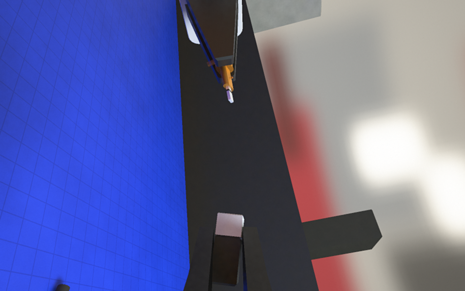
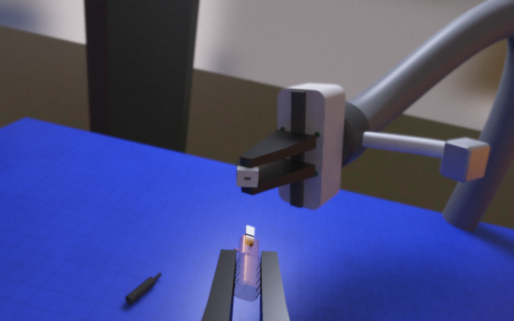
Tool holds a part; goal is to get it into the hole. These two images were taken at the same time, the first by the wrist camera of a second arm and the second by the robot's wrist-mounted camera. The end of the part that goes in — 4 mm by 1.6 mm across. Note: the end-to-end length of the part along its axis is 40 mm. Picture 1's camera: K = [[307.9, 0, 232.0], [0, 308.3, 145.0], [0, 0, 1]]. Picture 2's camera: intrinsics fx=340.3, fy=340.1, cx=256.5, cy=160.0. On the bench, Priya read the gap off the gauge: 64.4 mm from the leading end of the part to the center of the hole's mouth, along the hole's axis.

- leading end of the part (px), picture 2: (249, 227)
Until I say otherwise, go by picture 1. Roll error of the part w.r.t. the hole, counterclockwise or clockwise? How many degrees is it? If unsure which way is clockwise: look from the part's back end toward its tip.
Hard to tell from this view: somewhere between 46° clockwise and 7° clockwise. A closer look or another angle would help.
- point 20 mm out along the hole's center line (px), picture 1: (235, 176)
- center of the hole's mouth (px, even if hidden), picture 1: (231, 215)
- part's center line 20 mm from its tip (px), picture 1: (225, 73)
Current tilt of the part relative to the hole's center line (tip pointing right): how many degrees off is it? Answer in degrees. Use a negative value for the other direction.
15
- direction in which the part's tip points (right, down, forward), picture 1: [0.17, 0.90, -0.41]
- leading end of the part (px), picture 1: (230, 101)
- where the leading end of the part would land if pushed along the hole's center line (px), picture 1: (217, 214)
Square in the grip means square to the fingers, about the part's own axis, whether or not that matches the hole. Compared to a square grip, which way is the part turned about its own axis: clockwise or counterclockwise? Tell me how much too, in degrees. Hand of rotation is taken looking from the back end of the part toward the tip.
Hard to tell from this view: probably between 50° clockwise and 10° clockwise. I'd look again from closer, or from another side.
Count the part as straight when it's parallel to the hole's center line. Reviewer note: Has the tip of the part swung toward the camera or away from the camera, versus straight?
The tip has swung 5° toward the camera.
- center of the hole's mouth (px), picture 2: (247, 178)
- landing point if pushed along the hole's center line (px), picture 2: (245, 188)
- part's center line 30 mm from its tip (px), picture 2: (247, 273)
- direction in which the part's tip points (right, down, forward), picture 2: [0.01, -0.47, 0.88]
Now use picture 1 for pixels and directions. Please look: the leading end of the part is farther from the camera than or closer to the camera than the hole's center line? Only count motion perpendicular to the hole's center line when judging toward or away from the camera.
farther
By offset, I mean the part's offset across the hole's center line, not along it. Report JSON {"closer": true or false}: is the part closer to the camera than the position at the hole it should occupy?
{"closer": false}
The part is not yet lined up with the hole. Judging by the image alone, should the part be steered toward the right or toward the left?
Toward the right
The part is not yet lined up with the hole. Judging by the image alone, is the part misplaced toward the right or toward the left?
Toward the left
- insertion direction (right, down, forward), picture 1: [-0.10, 0.93, -0.34]
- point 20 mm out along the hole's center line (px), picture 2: (248, 187)
